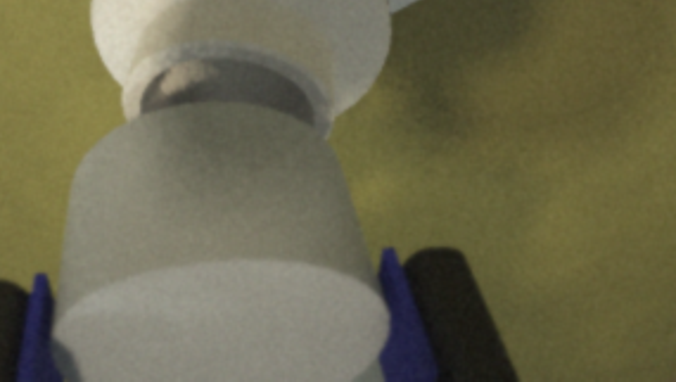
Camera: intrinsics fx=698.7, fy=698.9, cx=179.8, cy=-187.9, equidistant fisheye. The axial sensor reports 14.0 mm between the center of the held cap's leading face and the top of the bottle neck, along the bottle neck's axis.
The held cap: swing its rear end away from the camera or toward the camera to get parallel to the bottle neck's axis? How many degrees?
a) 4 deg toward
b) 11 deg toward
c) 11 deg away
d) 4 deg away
c
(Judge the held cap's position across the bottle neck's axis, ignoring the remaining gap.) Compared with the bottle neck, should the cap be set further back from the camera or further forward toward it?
Further forward
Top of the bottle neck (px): (226, 119)
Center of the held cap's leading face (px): (208, 202)
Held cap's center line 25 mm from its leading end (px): (220, 343)
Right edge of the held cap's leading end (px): (339, 201)
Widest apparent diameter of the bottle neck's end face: 205 px
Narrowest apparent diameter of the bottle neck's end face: 130 px
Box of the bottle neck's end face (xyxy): [125, 46, 329, 178]
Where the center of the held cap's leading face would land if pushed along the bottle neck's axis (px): (220, 131)
